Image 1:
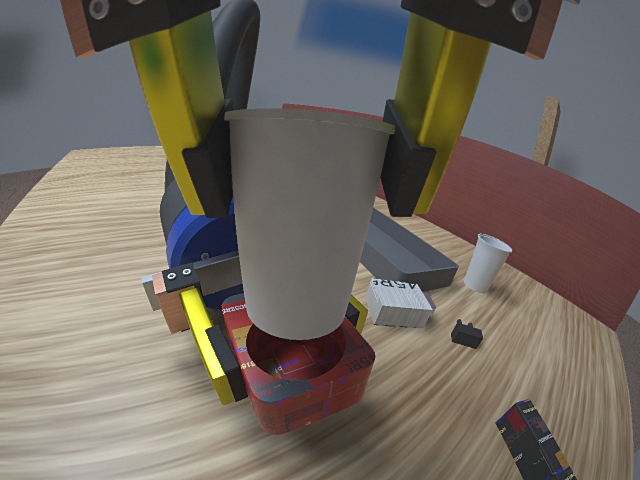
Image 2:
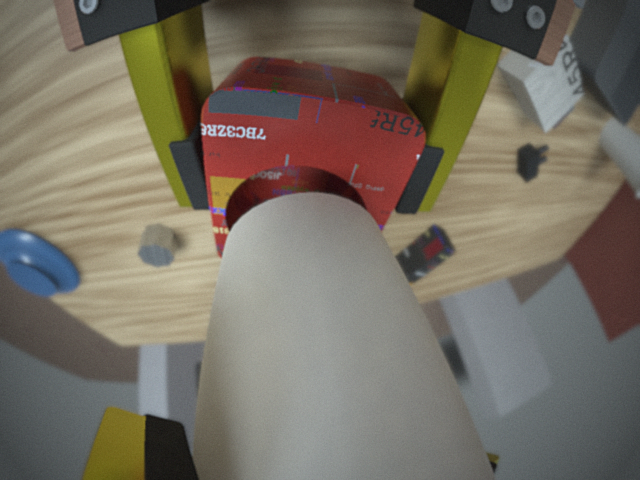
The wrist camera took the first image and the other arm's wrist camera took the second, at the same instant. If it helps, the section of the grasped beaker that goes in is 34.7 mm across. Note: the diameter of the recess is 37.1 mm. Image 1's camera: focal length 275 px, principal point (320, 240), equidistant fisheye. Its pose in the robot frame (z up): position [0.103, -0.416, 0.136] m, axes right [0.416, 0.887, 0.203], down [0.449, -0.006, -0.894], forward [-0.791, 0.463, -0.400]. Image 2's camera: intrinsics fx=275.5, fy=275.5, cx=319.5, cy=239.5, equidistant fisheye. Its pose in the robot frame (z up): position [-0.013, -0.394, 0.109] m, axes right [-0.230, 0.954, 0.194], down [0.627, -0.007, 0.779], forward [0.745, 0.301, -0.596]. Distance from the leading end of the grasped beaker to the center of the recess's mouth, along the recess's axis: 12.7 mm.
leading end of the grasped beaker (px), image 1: (296, 307)
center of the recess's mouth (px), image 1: (295, 339)
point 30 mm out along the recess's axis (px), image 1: (295, 273)
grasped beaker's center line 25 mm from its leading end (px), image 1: (300, 241)
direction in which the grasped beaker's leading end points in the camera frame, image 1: [-0.09, 0.93, 0.36]
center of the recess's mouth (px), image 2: (295, 224)
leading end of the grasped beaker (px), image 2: (304, 257)
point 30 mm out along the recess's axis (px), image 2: (293, 337)
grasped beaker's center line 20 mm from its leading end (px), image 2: (316, 341)
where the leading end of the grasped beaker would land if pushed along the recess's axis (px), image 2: (304, 215)
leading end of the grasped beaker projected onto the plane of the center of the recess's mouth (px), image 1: (296, 331)
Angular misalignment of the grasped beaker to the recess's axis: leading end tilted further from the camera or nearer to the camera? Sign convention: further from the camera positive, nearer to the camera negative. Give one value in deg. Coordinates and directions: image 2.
4.5
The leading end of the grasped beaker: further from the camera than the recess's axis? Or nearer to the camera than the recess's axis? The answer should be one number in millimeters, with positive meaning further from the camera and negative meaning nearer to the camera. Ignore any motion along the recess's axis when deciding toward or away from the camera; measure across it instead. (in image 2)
-3.3
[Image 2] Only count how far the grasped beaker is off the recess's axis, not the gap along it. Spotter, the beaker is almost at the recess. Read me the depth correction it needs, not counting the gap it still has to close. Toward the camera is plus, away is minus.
-3.3 mm
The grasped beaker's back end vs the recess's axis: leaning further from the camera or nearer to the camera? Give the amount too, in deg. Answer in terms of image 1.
6.8 degrees further
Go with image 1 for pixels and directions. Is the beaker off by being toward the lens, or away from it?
Away from the lens, 3.9 mm.
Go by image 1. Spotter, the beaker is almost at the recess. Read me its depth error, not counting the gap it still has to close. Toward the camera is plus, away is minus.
-3.9 mm
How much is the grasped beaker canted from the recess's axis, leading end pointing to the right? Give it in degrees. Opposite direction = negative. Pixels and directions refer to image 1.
-2.8
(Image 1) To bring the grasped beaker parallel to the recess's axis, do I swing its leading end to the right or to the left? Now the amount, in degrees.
2.8 degrees right
